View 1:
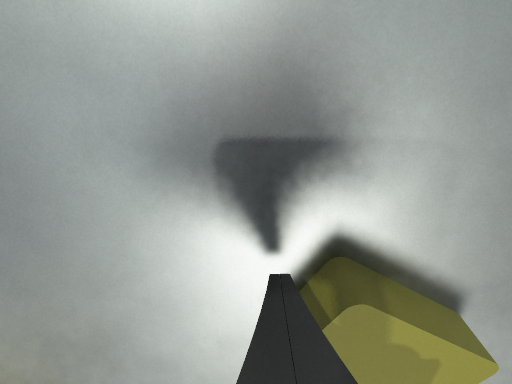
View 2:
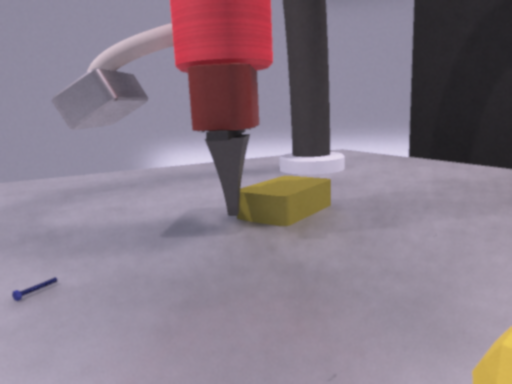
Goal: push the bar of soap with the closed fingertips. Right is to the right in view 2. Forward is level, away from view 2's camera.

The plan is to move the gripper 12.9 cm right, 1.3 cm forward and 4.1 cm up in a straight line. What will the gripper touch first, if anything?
The bar of soap
